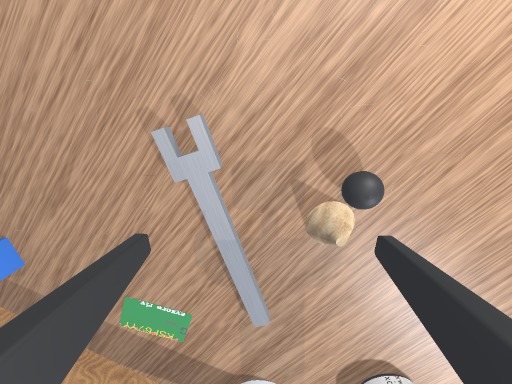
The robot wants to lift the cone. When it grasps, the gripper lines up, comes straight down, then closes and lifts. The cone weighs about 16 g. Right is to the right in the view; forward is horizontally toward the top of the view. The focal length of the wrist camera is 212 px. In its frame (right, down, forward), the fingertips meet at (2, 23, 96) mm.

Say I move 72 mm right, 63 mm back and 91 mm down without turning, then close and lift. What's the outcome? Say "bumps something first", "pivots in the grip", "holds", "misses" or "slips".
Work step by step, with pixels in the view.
Open fingertips: (281, 244) and (390, 245)
Their height above the table: 21 mm
Way in: clear.
The fingers overlap it by 10 mm from their tips.
They meet a corner or a slope.
That's too steep for friction to hold.
Answer: slips
